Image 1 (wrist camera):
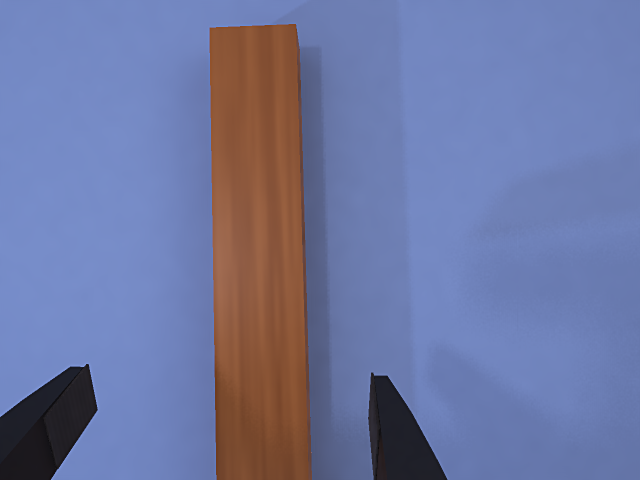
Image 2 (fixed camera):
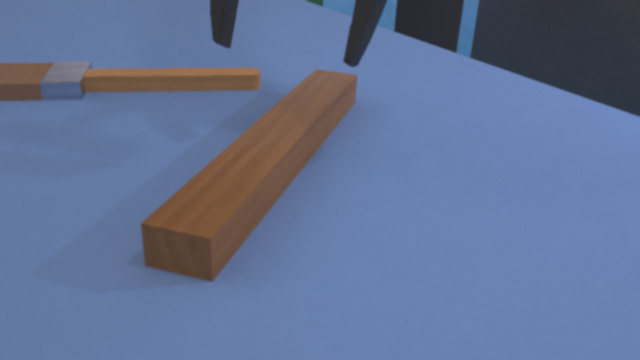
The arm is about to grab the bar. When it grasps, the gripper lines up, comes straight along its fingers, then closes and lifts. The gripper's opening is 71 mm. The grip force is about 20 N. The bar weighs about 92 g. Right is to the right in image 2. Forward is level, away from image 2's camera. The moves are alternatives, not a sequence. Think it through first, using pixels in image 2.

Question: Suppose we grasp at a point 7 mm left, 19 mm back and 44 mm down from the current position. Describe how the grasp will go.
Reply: Open fingertips: (208, 133) and (328, 157)
Their height above the table: 18 mm
Way in: clear.
The fingers overlap it by 6 mm from their tips.
Width at the pads: 31 mm
Once gripped, the pads press on it about 5° from head-on.
Weight: about 92 g
Center of mass: (278, 145)
The pads can hold that.
Answer: It's held firmly, and lifts cleanly.

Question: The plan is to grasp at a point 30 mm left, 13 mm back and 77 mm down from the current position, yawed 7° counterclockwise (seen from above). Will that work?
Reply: Open fingertips: (170, 182) and (287, 200)
Their height above the table: -14 mm
Way in: a finger hits the bar at (301, 127).
Answer: No.

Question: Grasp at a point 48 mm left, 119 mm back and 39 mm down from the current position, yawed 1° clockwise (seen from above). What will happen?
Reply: Open fingertips: (70, 211) and (223, 252)
Their height above the table: 24 mm
Way in: clear.
Between the pads: nothing. They close 2 mm to the side of it.
Answer: The fingers miss it, and close on air.
